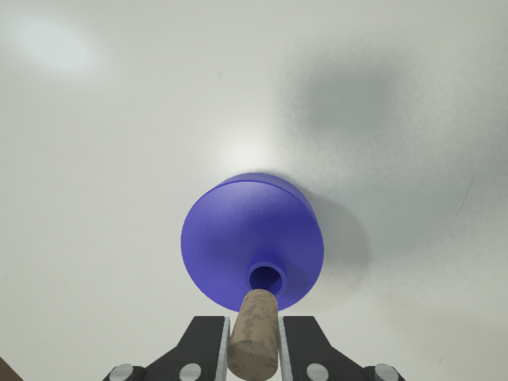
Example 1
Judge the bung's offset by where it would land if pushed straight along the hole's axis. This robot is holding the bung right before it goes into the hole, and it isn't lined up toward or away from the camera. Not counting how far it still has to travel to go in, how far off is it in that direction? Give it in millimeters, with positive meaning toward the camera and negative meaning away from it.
+3.7 mm

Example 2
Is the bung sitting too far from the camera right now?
No

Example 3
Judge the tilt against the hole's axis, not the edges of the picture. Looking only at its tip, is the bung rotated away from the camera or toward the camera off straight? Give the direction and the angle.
Toward the camera, 4°

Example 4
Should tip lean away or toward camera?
away
